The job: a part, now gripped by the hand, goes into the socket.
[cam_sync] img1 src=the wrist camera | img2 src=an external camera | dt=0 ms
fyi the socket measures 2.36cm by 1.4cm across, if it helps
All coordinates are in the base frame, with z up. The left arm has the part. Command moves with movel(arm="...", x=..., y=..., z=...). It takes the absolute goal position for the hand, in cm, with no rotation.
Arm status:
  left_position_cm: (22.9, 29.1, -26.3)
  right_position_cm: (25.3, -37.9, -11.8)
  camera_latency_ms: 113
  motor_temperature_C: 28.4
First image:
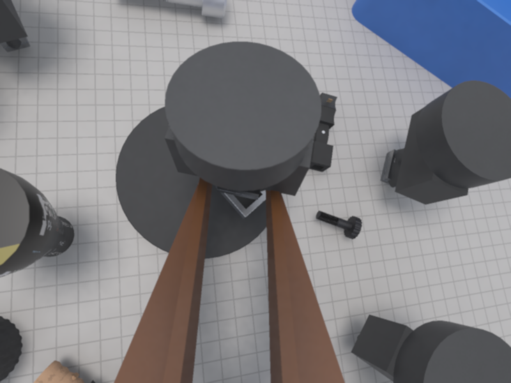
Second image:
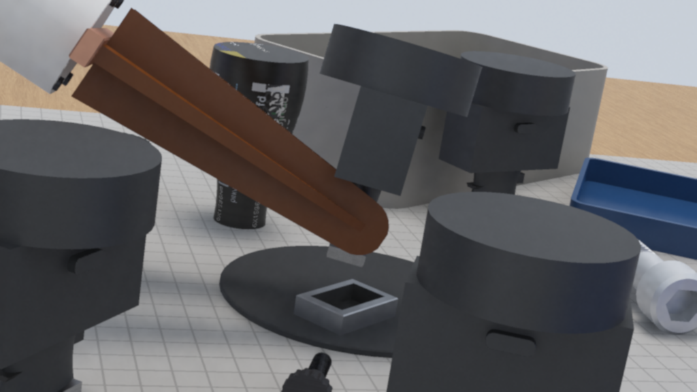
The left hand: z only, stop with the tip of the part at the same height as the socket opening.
movel(arm="left", x=22.9, y=29.1, z=-27.6)
